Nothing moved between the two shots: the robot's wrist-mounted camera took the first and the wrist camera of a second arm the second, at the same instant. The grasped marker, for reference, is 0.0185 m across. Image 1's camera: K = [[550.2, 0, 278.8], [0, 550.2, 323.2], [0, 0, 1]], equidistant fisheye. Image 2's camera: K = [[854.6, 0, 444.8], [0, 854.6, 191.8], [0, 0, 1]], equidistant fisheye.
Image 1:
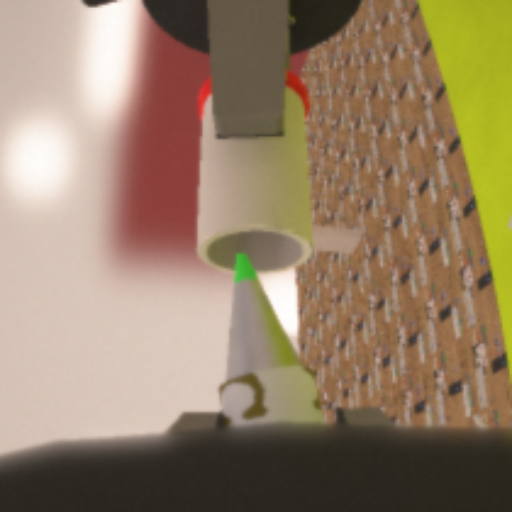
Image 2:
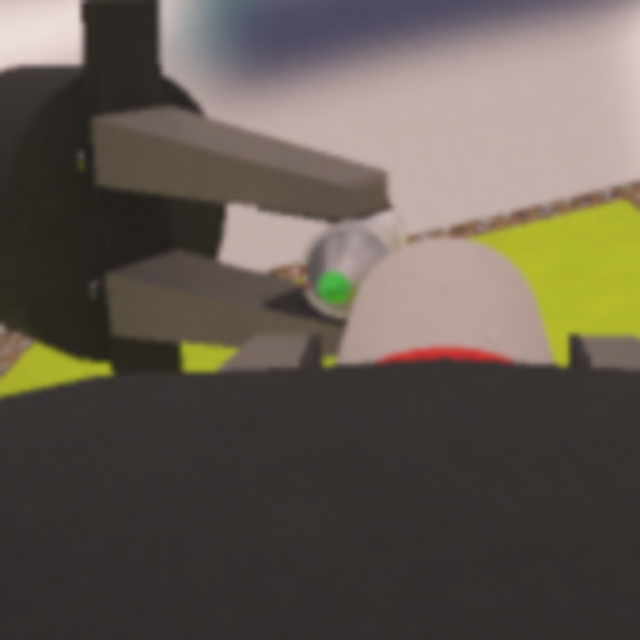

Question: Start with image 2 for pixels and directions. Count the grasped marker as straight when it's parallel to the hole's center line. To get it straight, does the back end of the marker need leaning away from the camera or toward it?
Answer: Toward the camera
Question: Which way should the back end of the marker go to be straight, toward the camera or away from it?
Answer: Toward the camera, by 10°.
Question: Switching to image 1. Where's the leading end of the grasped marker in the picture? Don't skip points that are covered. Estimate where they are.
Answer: [241, 255]
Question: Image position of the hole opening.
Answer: [255, 253]
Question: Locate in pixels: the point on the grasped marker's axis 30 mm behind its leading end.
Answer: [268, 396]
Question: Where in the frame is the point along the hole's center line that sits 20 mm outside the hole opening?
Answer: [256, 331]
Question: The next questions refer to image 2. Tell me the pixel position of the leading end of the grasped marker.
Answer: [329, 294]
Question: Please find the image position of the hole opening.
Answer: [445, 327]
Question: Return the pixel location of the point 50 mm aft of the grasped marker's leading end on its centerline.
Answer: [357, 256]
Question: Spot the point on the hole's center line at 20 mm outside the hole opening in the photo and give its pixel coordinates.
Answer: [445, 285]
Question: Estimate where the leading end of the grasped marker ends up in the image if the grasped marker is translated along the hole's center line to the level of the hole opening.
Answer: [321, 313]
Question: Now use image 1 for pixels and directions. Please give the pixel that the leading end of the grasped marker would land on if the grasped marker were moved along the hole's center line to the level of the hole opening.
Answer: [241, 216]
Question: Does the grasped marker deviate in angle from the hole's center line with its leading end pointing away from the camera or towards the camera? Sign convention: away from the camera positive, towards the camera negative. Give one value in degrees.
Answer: +1
